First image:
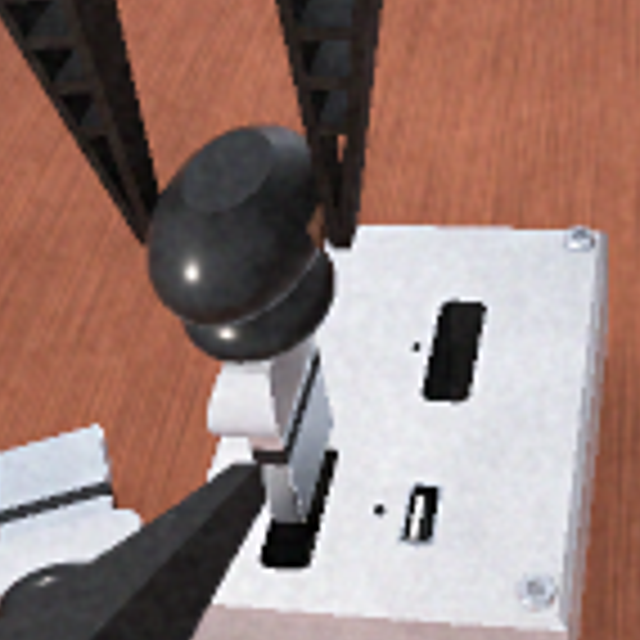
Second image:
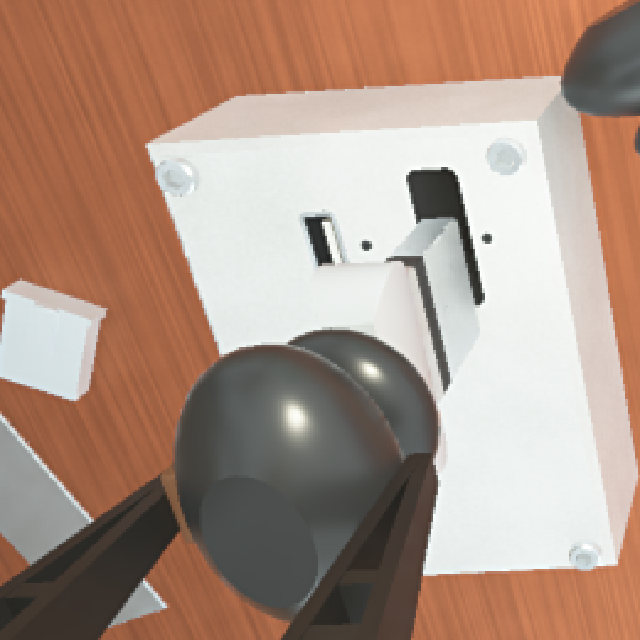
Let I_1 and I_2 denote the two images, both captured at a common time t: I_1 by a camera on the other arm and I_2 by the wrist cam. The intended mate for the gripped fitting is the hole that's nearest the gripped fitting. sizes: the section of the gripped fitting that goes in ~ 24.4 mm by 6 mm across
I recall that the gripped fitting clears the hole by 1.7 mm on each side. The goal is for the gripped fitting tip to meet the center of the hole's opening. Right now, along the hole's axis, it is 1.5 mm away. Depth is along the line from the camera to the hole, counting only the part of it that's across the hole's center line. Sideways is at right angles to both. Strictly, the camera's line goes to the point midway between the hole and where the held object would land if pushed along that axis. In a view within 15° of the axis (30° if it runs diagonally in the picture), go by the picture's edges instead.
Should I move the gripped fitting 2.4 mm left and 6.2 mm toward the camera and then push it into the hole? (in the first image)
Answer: Yes. It's already straight, so go ahead.
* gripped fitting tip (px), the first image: x=304, y=471
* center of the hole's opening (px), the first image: x=299, y=506
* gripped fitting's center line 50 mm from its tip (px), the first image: x=250, y=261
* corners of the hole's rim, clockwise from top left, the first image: x=291, y=445, x=340, y=448, x=308, y=571, x=256, y=567
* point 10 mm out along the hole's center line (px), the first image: x=289, y=469
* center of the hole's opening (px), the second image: x=446, y=240
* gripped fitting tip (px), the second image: x=453, y=276
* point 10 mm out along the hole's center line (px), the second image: x=426, y=265
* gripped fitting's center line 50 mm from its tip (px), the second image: x=328, y=449
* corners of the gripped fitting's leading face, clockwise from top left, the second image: x=424, y=219, x=456, y=218, x=480, y=331, x=450, y=332
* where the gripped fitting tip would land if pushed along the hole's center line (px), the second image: x=455, y=272
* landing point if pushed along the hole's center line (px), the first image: x=305, y=477
